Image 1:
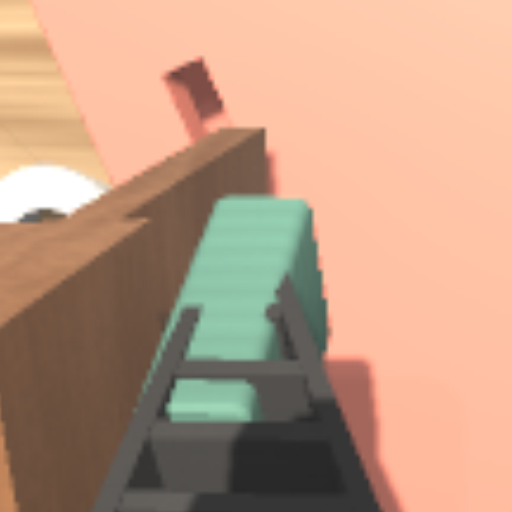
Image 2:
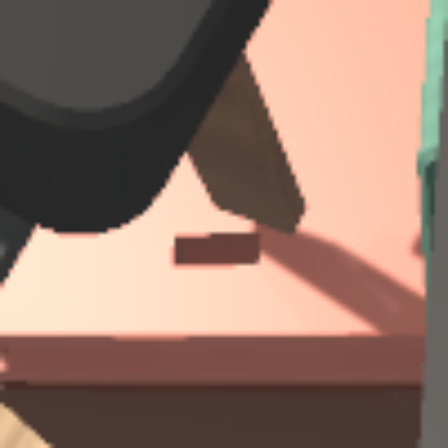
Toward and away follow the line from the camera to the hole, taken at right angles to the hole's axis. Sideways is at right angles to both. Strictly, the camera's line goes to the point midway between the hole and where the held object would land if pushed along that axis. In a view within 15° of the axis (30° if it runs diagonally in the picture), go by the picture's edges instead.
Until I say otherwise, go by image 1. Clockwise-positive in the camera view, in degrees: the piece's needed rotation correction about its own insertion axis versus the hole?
-22°
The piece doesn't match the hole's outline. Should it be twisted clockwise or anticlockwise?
anticlockwise
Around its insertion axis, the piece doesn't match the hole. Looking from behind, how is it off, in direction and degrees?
Clockwise by 22°
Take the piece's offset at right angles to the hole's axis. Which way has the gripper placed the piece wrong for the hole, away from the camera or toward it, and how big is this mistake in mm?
Toward the camera, 2.9 mm.
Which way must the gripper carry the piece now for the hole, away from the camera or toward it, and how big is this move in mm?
Away from the camera, 2.9 mm.
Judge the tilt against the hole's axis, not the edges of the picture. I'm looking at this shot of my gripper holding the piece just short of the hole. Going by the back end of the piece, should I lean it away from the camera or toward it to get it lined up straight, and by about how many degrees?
Away from the camera, 2°
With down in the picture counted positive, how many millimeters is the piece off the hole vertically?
10.3 mm
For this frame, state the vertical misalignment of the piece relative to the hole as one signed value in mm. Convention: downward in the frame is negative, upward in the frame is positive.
-10.3 mm
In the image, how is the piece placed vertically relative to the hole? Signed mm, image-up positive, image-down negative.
-10.3 mm
